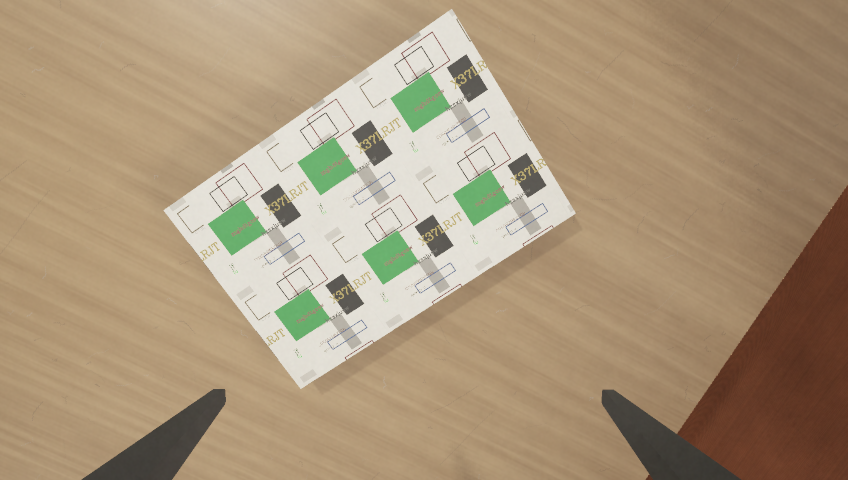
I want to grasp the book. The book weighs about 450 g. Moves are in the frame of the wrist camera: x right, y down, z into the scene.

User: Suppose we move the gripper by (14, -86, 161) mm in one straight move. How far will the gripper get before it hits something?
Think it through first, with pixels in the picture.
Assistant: Path of the gripper's tip: (414, 395) to (441, 173)
Height above the table: 169 mm to -4 mm
After 156 mm, a finger hits the book at (534, 187).
Answer: About 156 mm

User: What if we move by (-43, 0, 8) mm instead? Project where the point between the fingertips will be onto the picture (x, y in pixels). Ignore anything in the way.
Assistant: (274, 386)

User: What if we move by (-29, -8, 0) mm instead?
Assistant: (315, 366)

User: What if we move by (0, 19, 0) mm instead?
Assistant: (414, 460)

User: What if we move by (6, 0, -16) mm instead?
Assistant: (436, 415)

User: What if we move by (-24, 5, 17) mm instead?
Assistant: (343, 393)

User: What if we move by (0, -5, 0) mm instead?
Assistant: (414, 379)
